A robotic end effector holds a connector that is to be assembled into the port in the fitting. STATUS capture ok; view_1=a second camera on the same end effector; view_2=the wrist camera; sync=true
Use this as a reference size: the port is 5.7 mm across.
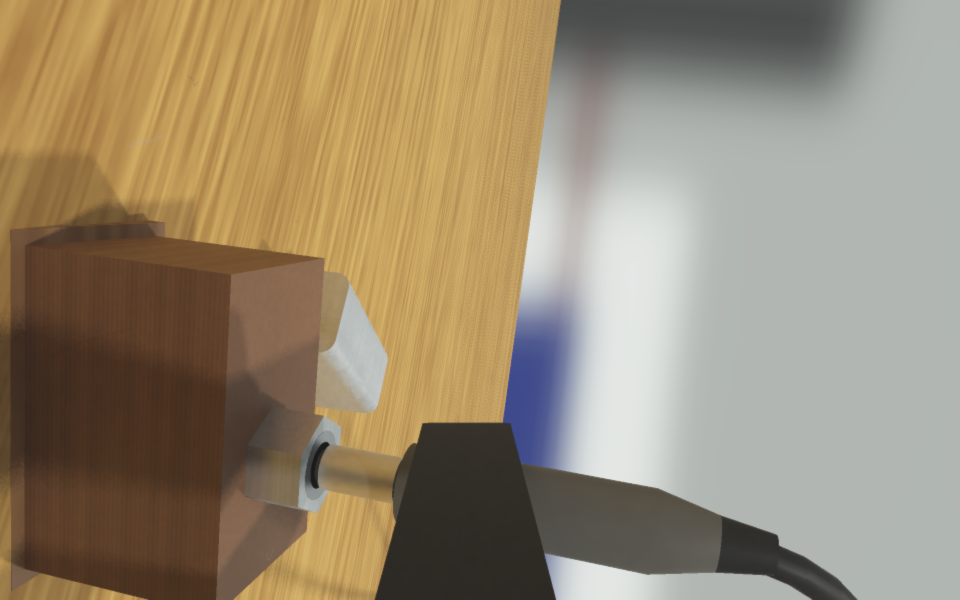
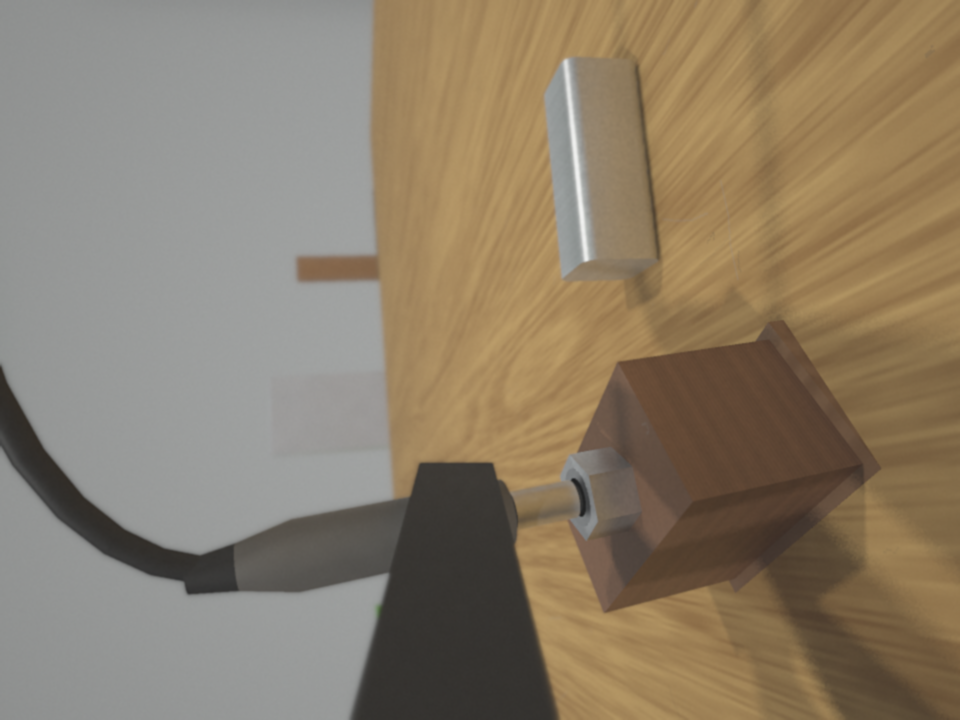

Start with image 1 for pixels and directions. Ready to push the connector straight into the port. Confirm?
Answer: Yes. It's lined up and straight, so slide it straight in.
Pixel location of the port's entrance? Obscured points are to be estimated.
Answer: [320, 465]
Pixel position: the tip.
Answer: [321, 465]
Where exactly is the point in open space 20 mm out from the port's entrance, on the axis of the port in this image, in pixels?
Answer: [478, 495]
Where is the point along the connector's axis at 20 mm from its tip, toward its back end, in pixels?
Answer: [479, 496]
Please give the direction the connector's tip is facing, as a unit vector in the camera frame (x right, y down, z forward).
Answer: [-0.97, -0.14, 0.20]
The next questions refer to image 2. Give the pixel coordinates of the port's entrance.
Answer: [577, 497]
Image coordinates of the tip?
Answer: [576, 497]
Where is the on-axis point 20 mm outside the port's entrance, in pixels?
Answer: [445, 524]
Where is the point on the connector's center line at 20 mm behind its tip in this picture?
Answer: [444, 524]
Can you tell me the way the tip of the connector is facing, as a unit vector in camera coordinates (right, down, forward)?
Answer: [0.96, -0.13, 0.27]
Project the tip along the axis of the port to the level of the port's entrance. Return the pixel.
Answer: [577, 497]
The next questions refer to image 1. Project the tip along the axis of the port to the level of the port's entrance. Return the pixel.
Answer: [320, 465]
